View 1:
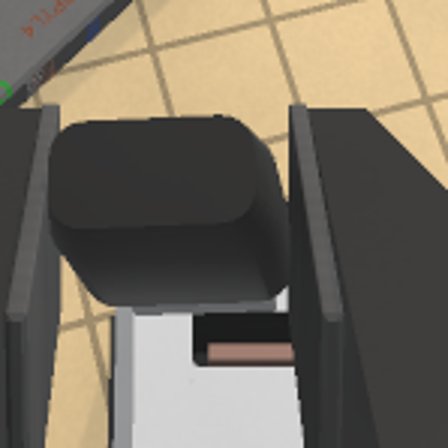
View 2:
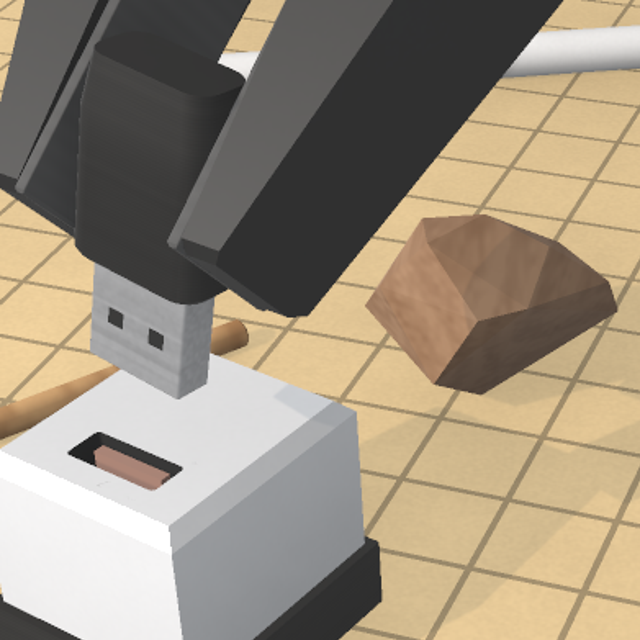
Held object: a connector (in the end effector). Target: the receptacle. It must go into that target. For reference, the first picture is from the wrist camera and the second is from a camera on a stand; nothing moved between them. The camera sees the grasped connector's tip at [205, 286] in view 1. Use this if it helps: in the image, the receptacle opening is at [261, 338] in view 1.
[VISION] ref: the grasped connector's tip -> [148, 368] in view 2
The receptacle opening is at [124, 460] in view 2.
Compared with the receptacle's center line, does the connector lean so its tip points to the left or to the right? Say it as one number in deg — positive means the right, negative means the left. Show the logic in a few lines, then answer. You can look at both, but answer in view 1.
Tip at [205, 286]
30 mm back along its center line: [157, 185]
If it were straight, that would be at [211, 139]
The difference has a component of 48.7 px to the left
At about 14.17 px/mm, that's 48.7 / 14.17 = 3.4 mm
Its tail end leans asin(3.4 / 30) = 7° that way, so its tip points to the right
Final answer: 7

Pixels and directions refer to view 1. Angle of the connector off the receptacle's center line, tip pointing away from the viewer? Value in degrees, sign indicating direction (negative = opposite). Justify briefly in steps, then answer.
Tip at [205, 286]
30 mm back along its center line: [157, 185]
If it were straight, that would be at [211, 139]
The difference has a component of 48.7 px toward the viewer
At about 13.5 px/mm, that's 48.7 / 13.5 = 3.6 mm
Its tail end leans asin(3.6 / 30) = 7° that way, so its tip points away from the viewer
Final answer: 7

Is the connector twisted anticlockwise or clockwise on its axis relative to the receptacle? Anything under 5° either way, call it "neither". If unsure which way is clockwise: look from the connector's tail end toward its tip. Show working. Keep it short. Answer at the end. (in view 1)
Across its tip, its midline runs from [135, 289] to [276, 283]
Matched to the receptacle, that would run from [135, 289] to [276, 283]
So it's rolled about 0°
Final answer: neither

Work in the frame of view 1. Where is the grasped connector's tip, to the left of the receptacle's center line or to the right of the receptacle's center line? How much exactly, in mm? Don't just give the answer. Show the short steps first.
Tip at [205, 286], receptacle at [261, 338]
Gap along the axis ≈ 13.5 mm
Pushed straight in, it lands at [203, 338]
Its miss has a component of 58.2 px to the left
Scale that way ≈ 11.09 px/mm
Offset = 58.2 / 11.09 = 5.2 mm
Final answer: 5.2 mm left

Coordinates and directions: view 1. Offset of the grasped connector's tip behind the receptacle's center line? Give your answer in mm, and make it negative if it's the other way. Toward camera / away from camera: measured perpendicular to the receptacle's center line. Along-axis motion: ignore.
-0.5

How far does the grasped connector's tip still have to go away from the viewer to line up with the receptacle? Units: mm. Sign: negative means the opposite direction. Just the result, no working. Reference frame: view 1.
0.5
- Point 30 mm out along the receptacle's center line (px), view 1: [276, 211]
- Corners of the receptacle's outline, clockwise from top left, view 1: [192, 310], [329, 310], [332, 366], [192, 366]
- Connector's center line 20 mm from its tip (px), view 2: [160, 193]
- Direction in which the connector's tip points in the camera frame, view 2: [-0.16, 0.83, 0.53]
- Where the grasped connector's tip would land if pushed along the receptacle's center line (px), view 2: [162, 476]

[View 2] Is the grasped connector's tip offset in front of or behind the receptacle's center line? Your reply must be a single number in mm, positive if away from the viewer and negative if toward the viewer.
-3.9

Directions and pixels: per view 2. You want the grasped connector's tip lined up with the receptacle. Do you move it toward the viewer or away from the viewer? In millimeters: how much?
3.9 mm away
